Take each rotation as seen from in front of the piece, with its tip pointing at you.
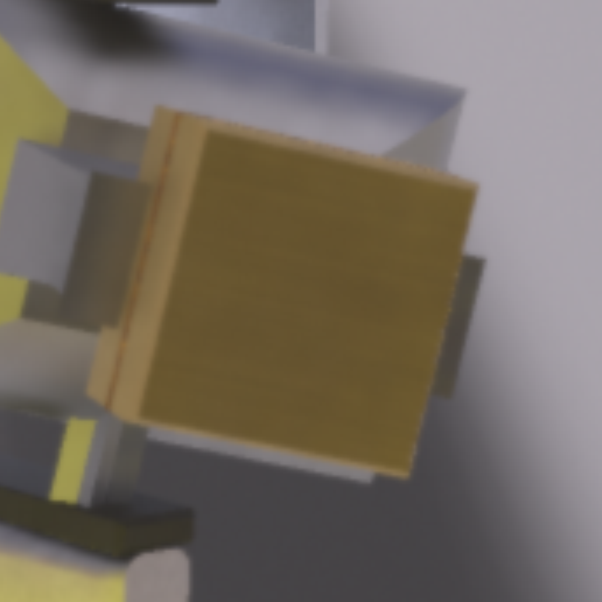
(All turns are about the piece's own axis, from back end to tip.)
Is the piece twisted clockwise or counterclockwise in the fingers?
Clockwise
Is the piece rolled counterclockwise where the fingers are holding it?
No
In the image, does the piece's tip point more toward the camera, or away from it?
Toward
